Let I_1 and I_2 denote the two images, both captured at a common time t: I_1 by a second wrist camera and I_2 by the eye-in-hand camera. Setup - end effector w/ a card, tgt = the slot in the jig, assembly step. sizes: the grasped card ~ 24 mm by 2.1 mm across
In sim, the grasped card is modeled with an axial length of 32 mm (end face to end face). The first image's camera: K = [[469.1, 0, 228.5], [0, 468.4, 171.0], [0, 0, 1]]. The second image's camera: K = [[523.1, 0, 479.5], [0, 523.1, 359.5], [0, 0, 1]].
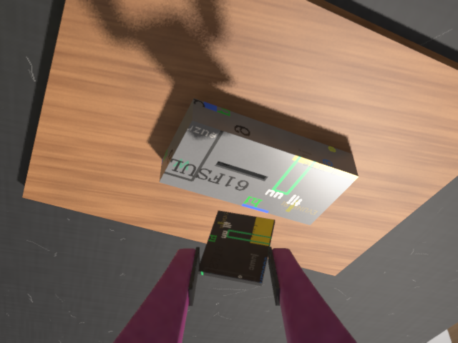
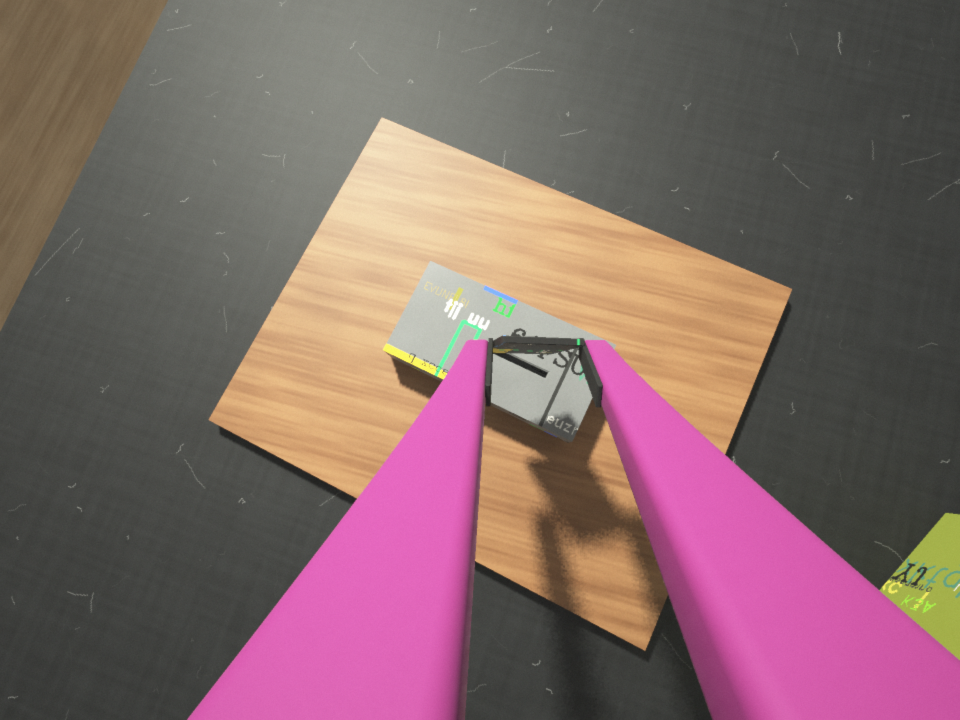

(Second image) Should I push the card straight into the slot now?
No. Swing the card's tail end 13° to the left and 7° toward the top of the picture, pivoting on its leading end. Roll it 26° clockwise, as seen from its tail end. Shift the card 1.3 mm to the right and 1.0 mm toward the top of the picture. Then slide it straight in.
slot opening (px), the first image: [241, 171]
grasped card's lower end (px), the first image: [246, 216]
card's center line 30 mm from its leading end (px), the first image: [230, 274]
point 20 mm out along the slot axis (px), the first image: [242, 205]
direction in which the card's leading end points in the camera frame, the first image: [0.22, -0.63, 0.74]
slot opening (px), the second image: [518, 361]
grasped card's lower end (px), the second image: [516, 350]
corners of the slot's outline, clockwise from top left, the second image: [491, 345], [548, 372], [545, 378], [489, 351]
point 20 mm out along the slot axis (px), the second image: [519, 351]
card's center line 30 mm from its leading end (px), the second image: [542, 341]
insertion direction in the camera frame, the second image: [0.05, 0.19, 0.98]
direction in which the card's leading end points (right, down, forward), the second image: [-0.18, 0.07, 0.98]
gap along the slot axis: 26.3 mm
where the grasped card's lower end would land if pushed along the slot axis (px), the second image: [515, 364]
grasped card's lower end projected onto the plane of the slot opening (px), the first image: [244, 169]
